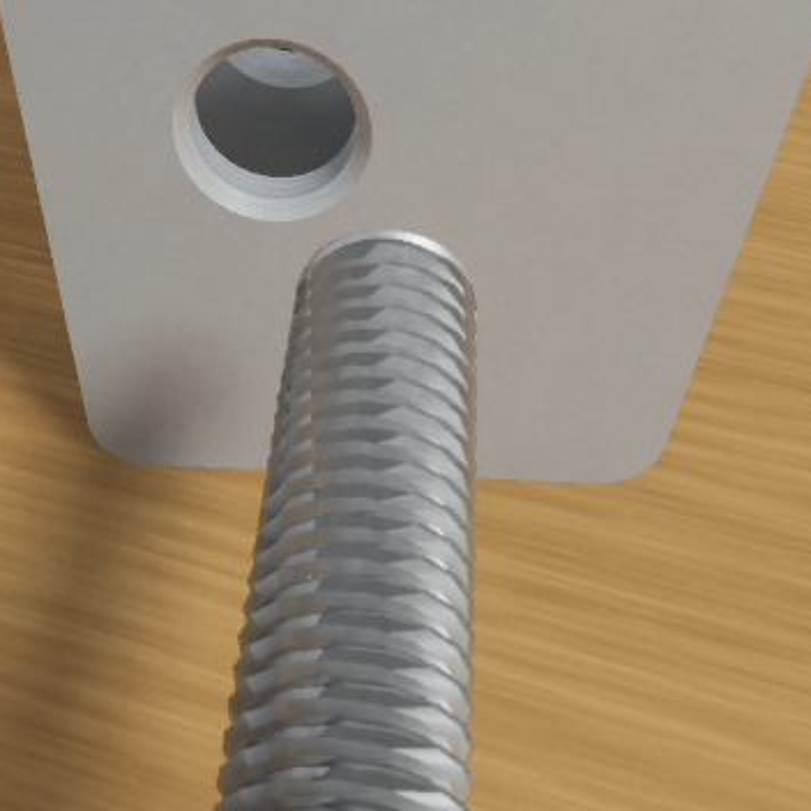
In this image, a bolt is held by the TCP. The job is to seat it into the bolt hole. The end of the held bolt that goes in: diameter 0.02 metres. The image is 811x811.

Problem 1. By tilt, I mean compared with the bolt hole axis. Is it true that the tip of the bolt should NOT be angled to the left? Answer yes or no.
no
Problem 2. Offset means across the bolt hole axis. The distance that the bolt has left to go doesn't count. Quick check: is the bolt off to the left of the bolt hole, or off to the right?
It's off to the right.
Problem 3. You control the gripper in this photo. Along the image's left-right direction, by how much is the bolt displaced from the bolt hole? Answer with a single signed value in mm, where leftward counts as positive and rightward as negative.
-14 mm
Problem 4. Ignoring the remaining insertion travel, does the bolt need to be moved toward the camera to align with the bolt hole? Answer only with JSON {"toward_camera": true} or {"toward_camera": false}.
{"toward_camera": false}
